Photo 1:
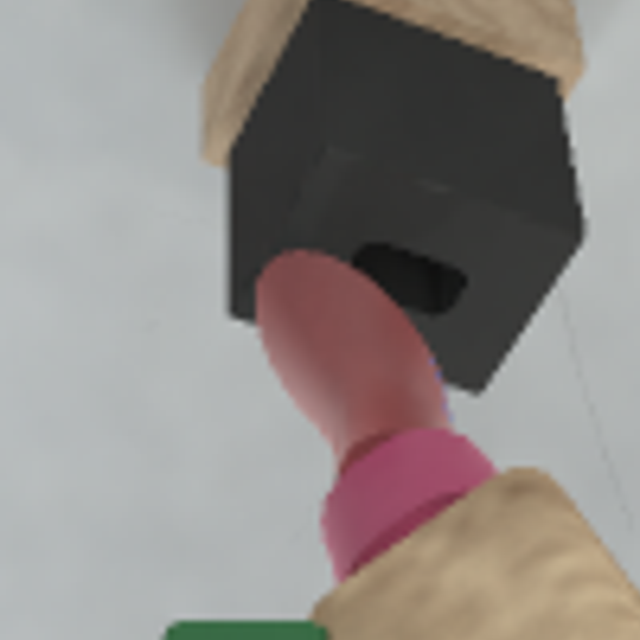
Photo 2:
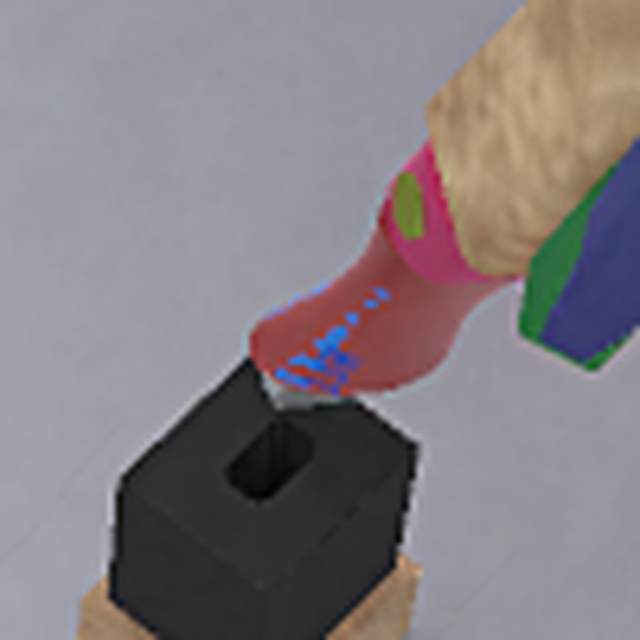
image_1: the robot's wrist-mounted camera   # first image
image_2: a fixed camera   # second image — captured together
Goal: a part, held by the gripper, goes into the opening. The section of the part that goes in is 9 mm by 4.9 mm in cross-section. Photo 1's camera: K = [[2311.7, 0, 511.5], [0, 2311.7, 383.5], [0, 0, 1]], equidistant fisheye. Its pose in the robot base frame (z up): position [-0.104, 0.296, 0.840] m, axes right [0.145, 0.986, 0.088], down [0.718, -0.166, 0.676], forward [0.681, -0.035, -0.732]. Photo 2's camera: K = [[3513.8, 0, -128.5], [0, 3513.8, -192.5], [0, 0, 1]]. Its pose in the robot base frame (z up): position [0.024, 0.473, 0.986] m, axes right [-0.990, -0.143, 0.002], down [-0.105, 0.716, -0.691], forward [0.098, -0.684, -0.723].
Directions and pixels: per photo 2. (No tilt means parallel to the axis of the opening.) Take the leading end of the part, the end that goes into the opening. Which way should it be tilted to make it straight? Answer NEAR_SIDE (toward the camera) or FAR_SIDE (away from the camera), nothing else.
NEAR_SIDE
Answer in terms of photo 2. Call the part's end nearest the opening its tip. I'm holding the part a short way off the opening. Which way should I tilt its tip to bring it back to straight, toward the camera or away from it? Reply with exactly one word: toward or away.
toward
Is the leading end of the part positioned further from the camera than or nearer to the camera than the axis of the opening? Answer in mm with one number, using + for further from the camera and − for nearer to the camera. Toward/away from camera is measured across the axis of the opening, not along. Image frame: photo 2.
+7.0
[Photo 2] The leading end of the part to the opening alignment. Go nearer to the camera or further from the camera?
Nearer
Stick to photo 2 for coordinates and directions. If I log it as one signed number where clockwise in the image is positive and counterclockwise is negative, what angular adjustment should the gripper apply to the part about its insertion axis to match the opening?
-33°
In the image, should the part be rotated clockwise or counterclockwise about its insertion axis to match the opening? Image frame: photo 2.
counterclockwise
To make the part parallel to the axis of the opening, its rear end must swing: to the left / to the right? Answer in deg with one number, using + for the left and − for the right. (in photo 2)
+18
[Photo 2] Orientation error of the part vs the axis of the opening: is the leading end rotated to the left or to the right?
Left
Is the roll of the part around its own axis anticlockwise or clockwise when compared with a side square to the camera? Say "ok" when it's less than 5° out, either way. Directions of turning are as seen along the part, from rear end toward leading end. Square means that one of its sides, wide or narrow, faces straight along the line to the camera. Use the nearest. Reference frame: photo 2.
Clockwise
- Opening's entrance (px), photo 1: (405, 279)
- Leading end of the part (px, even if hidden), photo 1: (316, 287)
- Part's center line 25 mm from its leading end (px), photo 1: (379, 415)
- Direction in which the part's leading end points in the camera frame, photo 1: [-0.25, -0.39, 0.89]
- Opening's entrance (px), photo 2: (270, 459)
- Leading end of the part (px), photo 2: (289, 396)
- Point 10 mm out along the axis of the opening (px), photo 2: (279, 400)
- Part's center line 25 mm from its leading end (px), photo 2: (389, 308)
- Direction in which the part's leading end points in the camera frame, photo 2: [-0.26, 0.46, 0.85]
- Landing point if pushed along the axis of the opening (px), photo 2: (289, 401)
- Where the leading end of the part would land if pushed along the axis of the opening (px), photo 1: (315, 281)
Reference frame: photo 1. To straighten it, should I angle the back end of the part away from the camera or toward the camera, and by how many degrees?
Away from the camera, 19 degrees
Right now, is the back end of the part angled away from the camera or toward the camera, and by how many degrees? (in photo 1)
Toward the camera, 19 degrees
